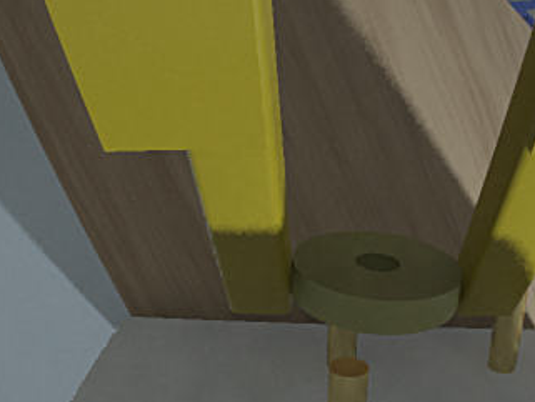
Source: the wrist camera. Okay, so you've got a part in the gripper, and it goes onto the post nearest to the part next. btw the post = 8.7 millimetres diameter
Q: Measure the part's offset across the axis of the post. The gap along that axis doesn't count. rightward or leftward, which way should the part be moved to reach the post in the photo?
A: leftward

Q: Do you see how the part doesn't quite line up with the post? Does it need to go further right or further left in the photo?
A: It needs to go further left.

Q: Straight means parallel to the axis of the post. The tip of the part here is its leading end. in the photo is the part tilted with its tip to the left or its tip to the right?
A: left

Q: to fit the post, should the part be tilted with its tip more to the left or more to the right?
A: right

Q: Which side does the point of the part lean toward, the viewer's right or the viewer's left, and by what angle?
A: The viewer's left, 3°

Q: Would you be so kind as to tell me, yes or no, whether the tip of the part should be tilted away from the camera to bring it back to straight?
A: No

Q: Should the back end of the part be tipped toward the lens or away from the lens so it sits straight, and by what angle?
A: Away from the lens, 3°
